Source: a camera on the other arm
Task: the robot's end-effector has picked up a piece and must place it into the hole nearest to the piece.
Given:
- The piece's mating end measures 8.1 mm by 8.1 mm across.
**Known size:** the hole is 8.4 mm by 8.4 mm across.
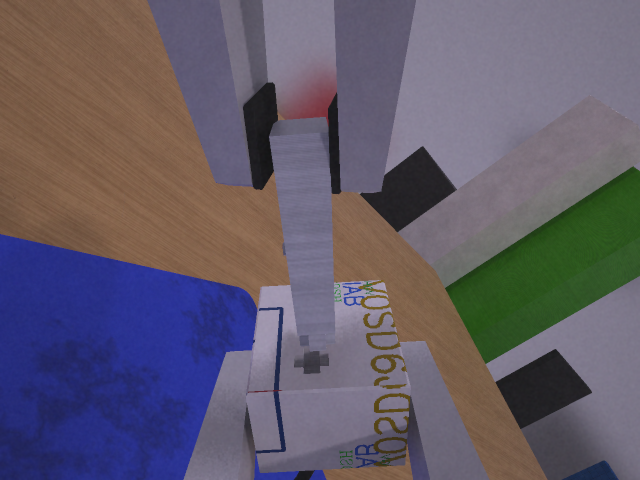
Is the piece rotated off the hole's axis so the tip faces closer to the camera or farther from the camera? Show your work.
Tip at (317, 340)
50 mm back along its center line: (299, 126)
If it were straight, that would be at (303, 133)
The difference has a component of 9.6 px farther from the camera
At about 1.65 px/mm, that's 9.6 / 1.65 = 5.8 mm
Its tail end leans asin(5.8 / 50) = 7° that way, so its tip points closer to the camera
=> Closer
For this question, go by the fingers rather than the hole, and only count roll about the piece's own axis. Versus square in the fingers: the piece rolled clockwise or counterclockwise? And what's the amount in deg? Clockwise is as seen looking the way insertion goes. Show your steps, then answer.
Across its tip, its midline runs from (301, 341) to (334, 339)
Square in the fingers, that would run from (301, 339) to (333, 341)
So it's rolled about 13° counterclockwise
=> 13° counterclockwise
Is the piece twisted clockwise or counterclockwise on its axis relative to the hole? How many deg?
1° counterclockwise
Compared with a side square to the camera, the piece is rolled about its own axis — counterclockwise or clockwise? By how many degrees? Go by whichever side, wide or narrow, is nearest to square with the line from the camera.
1° clockwise
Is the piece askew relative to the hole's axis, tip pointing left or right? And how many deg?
1° right
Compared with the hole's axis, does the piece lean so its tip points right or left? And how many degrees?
1° right
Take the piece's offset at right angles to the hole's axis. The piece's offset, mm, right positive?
1.8 mm
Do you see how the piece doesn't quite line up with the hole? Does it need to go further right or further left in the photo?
It needs to go further left.
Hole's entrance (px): (311, 360)
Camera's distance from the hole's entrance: 11.6 cm
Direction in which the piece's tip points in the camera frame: [0.07, 0.91, 0.40]
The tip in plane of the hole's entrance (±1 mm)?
No
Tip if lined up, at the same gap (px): (310, 341)
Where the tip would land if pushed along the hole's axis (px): (318, 359)
